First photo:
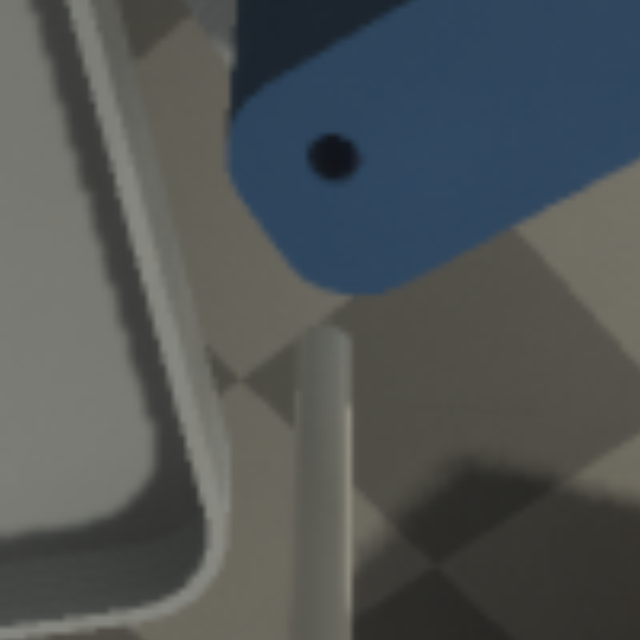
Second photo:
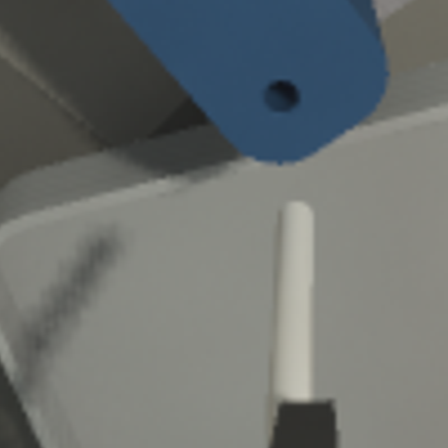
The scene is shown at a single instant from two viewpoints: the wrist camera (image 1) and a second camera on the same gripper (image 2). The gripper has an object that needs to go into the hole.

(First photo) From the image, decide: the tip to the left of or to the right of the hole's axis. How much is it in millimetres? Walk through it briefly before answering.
Tip at (323, 347), hole at (332, 159)
Gap along the axis ≈ 33.1 mm
Pushed straight in, it lands at (324, 162)
Its miss has a component of 7.6 px to the left
Scale that way ≈ 10.19 px/mm
Offset = 7.6 / 10.19 = 0.7 mm
=> 0.7 mm left
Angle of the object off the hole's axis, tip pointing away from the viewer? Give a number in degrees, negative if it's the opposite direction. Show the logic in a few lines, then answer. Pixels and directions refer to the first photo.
Tip at (323, 347)
30 mm back along its center line: (321, 541)
If it were straight, that would be at (322, 562)
The difference has a component of 19.9 px toward the viewer
At about 10.37 px/mm, that's 19.9 / 10.37 = 1.9 mm
Its back end leans asin(1.9 / 30) = 4° that way, so its tip points away from the viewer
=> 4
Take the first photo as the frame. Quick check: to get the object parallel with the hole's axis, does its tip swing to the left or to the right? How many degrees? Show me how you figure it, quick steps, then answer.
Tip at (323, 347)
30 mm back along its center line: (321, 541)
If it were straight, that would be at (322, 562)
The difference has a component of 1.2 px to the left
At about 13.14 px/mm, that's 1.2 / 13.14 = 0.1 mm
Its back end leans asin(0.1 / 30) = 0° that way
=> 0°
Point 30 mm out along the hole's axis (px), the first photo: (332, 324)
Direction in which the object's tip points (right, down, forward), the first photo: [0.01, -0.62, 0.78]
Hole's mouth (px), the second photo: (281, 98)
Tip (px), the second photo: (295, 217)
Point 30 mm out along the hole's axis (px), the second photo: (290, 200)
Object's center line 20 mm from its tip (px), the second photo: (292, 305)
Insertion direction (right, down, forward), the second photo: [-0.06, -0.61, 0.79]
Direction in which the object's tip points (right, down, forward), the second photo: [0.01, -0.62, 0.78]
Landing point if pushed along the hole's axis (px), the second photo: (284, 103)
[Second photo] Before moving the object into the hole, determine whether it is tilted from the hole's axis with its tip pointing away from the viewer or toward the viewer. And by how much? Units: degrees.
0°
